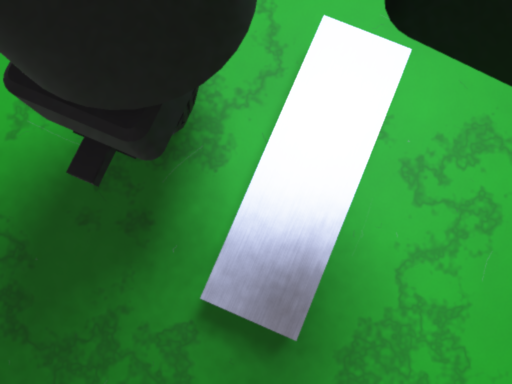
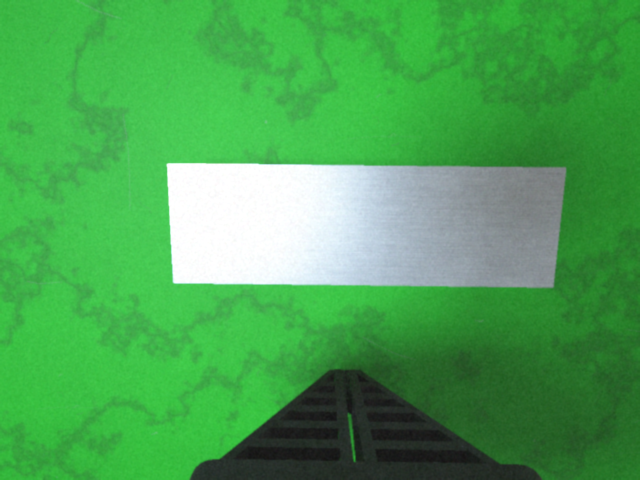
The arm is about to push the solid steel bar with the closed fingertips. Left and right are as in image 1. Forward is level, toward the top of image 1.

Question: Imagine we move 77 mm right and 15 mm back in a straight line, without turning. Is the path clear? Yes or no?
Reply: No
